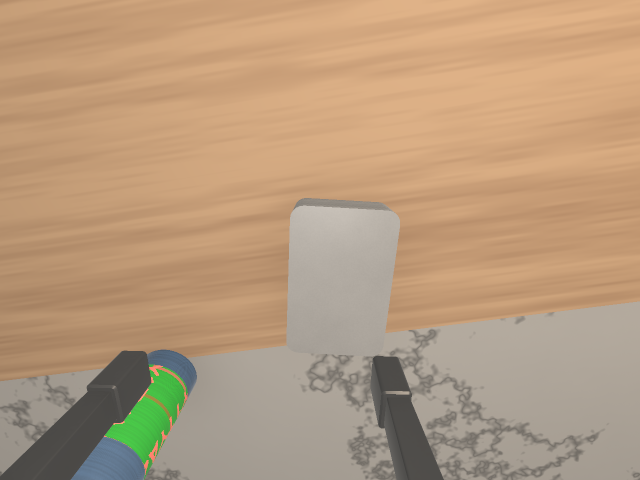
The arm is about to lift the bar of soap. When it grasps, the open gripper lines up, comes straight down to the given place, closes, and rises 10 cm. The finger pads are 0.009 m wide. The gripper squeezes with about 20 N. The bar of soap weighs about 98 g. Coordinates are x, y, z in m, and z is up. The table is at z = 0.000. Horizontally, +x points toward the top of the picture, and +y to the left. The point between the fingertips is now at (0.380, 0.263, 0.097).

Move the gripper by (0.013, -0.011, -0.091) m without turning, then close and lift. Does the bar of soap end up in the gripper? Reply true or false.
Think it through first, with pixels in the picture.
Open fingertips: (251, 240) and (366, 243)
Their height above the table: 0.006 m
Way in: a finger hits the bar of soap at (371, 262).
Answer: false

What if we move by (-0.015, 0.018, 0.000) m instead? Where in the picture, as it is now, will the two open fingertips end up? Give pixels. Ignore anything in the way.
(102, 406) and (313, 410)

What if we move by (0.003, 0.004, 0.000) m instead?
(135, 360) and (358, 364)

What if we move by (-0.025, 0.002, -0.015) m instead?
(176, 394) and (354, 398)

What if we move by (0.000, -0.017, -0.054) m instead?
(248, 288) and (388, 291)

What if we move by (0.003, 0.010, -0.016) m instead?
(146, 328) and (337, 333)

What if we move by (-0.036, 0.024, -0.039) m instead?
(157, 373) and (302, 376)
